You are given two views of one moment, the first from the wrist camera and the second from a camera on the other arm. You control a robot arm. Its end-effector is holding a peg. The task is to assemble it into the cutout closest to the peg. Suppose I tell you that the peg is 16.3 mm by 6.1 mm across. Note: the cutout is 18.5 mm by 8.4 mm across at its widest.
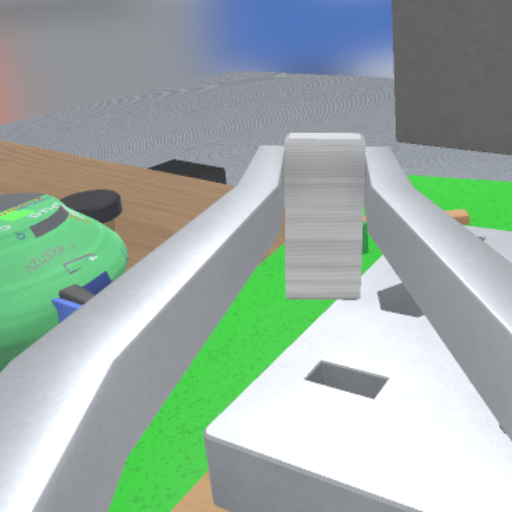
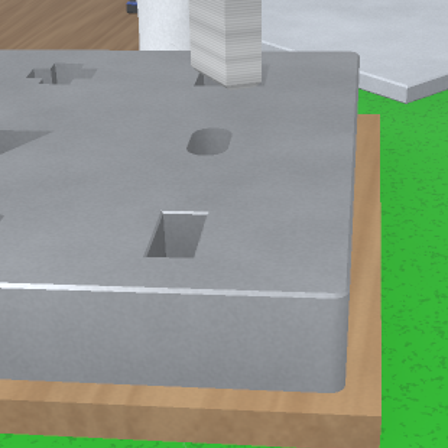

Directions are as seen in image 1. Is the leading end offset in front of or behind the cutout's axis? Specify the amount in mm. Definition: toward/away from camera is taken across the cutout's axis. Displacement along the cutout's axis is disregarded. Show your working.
Image 1: leading end at (322, 294), cutout at (346, 378)
Image 2: leading end at (225, 79), cutout at (177, 233)
Let g be the gap along the axis, d the offset away from image 1's camera, and s the offset to the right in image 1
s ≈ -4.1 mm
In image 1 it looks 18.0 mm out along the axis: 0.82 g + 0.57 d + 0.01 s = 18.0
In image 2 it looks 9.4 mm across the axis (right is positive): -0.94 d - 0.33 s = 9.4
Solving: g = 28.0 mm, d = -8.6 mm
So: in front, 8.6 mm
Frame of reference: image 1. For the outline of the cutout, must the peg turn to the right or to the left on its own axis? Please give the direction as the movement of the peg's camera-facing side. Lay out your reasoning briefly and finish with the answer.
Across its leading end, its midline runs from (290, 294) to (355, 295)
Matched to the cutout, that would run from (295, 286) to (351, 303)
So it's rolled about 29° to the right
So: left
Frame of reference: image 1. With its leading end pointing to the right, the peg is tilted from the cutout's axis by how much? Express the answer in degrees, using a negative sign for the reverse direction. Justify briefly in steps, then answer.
Leading end at (322, 294)
30 mm back along its center line: (324, 167)
If it were straight, that would be at (313, 165)
The difference has a component of 10.8 px to the right
At about 4.82 px/mm, that's 10.8 / 4.82 = 2.2 mm
Its tail end leans asin(2.2 / 30) = 4° that way, so its leading end points to the left
So: -4
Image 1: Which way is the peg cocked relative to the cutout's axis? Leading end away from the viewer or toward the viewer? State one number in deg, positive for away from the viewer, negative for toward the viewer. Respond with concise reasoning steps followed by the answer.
Leading end at (322, 294)
30 mm back along its center line: (324, 167)
If it were straight, that would be at (313, 165)
The difference has a component of 1.6 px toward the viewer
At about 1.38 px/mm, that's 1.6 / 1.38 = 1.2 mm
Its tail end leans asin(1.2 / 30) = 2° that way, so its leading end points away from the viewer
So: +2
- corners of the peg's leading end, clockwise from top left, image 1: (291, 289), (354, 290), (355, 300), (290, 299)
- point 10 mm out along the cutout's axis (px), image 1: (344, 343)
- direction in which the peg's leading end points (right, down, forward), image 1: [0.00, 0.94, 0.34]
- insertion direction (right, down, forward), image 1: [0.07, 0.95, 0.30]
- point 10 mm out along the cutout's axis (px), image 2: (174, 181)
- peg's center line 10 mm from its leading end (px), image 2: (224, 16)
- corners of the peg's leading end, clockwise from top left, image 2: (198, 72), (221, 69), (253, 87), (229, 90)
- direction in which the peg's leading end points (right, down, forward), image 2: [0.02, 0.86, 0.51]
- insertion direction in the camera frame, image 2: [0.03, 0.82, 0.58]
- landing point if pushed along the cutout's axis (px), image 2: (229, 233)
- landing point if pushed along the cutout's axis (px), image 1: (330, 401)
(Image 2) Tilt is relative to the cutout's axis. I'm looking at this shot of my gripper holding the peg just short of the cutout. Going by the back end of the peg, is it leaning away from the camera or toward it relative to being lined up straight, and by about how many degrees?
Away from the camera, 5°
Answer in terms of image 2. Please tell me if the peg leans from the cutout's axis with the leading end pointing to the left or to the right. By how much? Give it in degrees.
left, 1°
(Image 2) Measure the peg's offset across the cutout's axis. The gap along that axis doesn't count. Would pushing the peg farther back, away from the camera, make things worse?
No
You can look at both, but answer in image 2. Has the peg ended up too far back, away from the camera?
No
